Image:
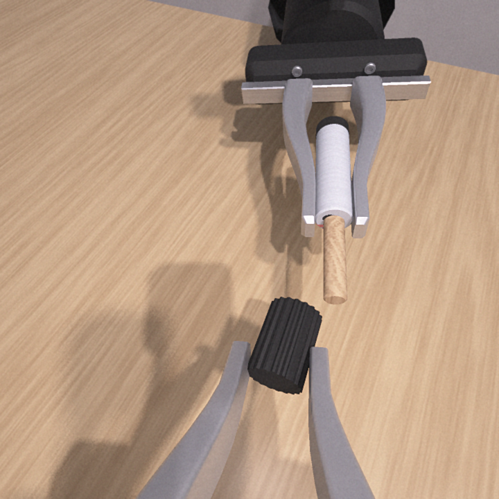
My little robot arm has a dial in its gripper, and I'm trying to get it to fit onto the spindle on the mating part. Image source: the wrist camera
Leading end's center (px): (296, 311)
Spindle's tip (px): (335, 300)
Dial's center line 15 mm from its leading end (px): (281, 356)
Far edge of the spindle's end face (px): (334, 304)
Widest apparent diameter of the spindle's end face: 20 px
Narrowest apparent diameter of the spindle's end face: 8 px
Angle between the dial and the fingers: 33.4 degrees
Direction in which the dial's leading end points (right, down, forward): [0.35, -0.76, 0.54]
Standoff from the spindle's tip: 6.2 mm
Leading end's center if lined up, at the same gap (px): (335, 318)
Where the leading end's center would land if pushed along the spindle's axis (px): (297, 293)
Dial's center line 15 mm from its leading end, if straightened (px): (293, 359)

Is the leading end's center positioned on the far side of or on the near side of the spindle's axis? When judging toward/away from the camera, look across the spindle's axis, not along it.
Near side

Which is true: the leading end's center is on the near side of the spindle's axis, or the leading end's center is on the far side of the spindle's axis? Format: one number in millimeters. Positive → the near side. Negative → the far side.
+3.9

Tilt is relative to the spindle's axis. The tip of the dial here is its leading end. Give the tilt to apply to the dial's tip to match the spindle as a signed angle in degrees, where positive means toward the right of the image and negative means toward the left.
-13.6°

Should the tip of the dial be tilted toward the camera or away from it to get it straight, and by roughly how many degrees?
Toward the camera, 4.5°

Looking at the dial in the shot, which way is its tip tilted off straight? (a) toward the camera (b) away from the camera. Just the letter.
b
